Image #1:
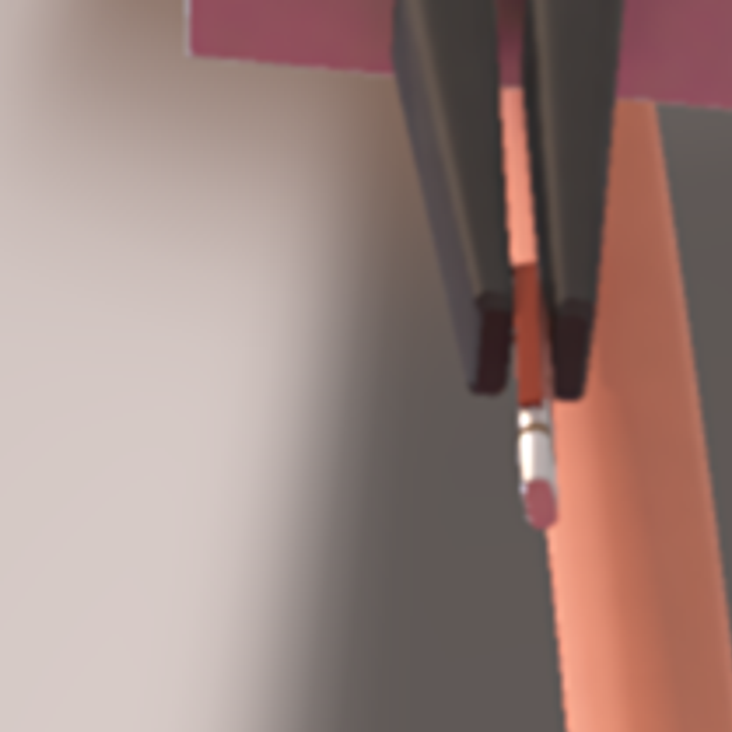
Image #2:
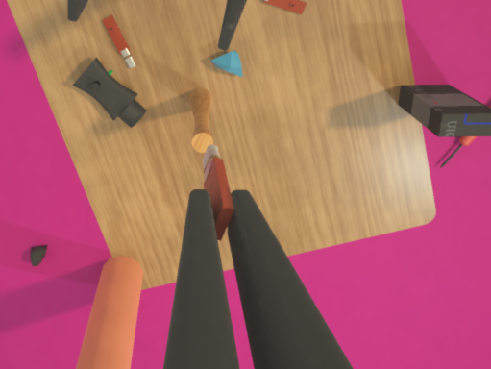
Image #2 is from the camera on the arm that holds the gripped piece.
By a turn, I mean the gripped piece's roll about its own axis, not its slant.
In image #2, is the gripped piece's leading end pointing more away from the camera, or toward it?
Away
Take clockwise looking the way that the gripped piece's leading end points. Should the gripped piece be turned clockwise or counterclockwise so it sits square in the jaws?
Counterclockwise
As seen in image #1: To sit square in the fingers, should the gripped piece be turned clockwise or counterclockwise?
Clockwise
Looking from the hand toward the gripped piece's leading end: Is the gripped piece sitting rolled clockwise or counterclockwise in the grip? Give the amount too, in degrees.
16.8 degrees clockwise
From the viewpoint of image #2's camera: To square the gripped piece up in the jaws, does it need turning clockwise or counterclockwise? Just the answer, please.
Counterclockwise
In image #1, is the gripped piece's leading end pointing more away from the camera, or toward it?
Toward
